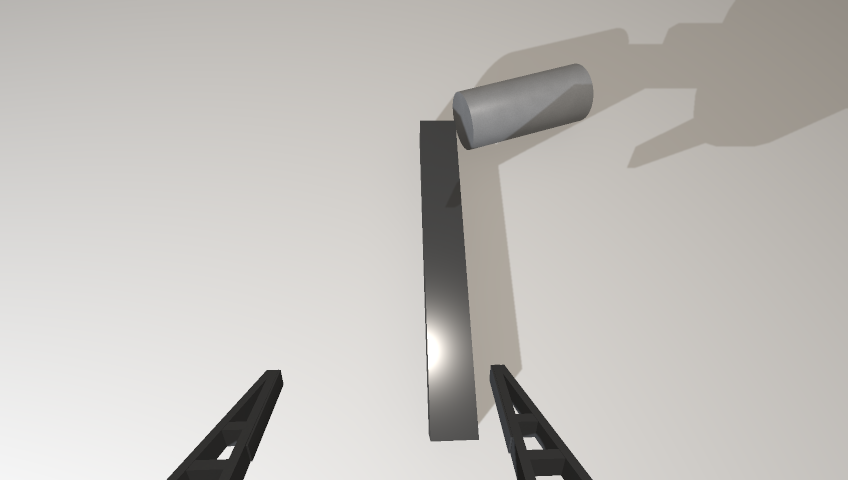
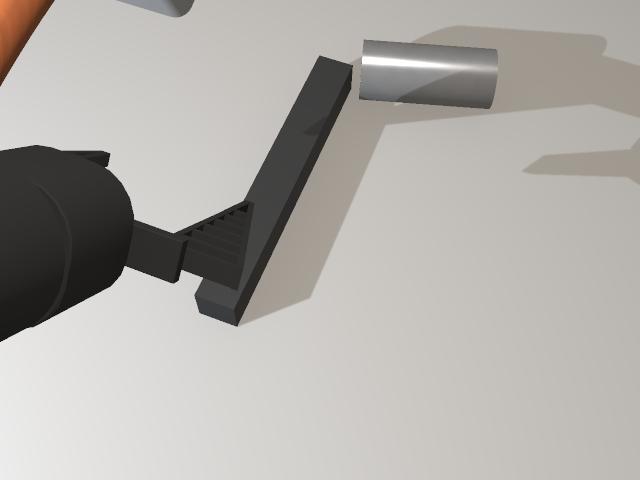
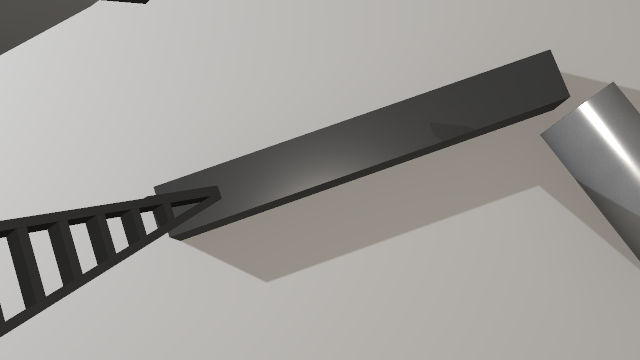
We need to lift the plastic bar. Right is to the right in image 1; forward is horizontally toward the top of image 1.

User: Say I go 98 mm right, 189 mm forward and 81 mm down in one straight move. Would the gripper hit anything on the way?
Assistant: Yes
